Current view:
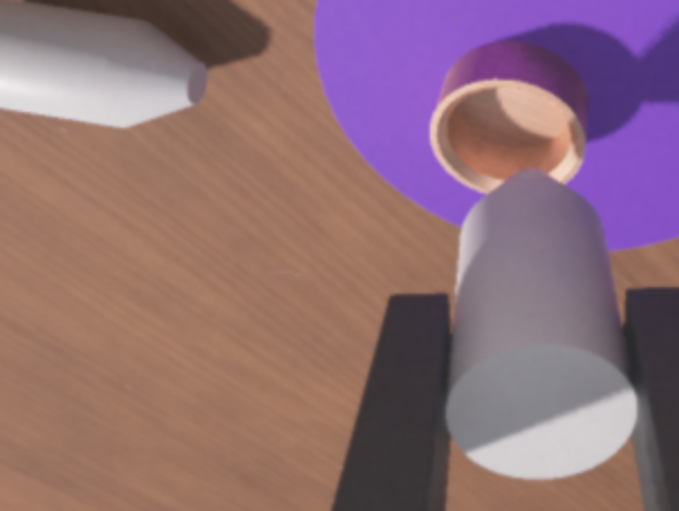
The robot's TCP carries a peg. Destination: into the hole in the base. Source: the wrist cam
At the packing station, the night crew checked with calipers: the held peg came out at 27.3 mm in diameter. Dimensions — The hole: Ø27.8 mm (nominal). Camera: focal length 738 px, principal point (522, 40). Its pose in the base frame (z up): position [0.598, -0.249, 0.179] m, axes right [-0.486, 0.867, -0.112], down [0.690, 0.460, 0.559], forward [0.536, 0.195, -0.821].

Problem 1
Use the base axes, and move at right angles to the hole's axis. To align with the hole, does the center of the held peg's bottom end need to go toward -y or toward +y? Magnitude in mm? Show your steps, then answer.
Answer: Move to the right ≈ -6.6 mm, along [-0.38, 0.93, 0.00]
Move away from the viewer ≈ -1.8 mm, along [0.93, 0.38, 0.00]
y: -6.6 × 0.93 + -1.8 × 0.38 = -6.8 mm
Answer: 6.8 mm -y
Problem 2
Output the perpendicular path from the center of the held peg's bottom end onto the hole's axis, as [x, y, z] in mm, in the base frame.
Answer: [0.8, -6.8, 0.0]
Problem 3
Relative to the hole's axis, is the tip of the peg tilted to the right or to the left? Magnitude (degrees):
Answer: 6 deg left
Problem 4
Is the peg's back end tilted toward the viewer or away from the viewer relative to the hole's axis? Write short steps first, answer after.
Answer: Tip at (530, 189)
50 mm back along its center line: (540, 389)
If it were straight, that would be at (496, 424)
The difference has a component of 33.9 px toward the viewer
At about 3.59 px/mm, that's 33.9 / 3.59 = 9.4 mm
Its back end leans asin(9.4 / 50) = 11° that way, so its tip points away from the viewer
Answer: Toward
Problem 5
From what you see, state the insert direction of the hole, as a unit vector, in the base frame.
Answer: [0.00, 0.00, -1.00]
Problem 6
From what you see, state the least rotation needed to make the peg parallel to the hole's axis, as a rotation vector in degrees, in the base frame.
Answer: [2, 12, 0]
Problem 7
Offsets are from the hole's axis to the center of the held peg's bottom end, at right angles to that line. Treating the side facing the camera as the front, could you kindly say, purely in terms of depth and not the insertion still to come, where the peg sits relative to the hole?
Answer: Behind it
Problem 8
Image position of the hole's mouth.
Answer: (507, 142)
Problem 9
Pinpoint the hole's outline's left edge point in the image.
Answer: (445, 132)
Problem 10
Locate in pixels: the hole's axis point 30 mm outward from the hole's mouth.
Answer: (486, 250)
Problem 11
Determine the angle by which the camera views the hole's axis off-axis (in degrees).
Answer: 43
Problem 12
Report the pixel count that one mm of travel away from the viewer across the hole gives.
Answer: 3.4
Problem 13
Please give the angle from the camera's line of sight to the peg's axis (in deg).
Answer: 36
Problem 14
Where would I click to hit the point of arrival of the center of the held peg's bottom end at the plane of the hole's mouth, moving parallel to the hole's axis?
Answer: (535, 153)
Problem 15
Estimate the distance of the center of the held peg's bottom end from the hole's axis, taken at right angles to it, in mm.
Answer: 6.8
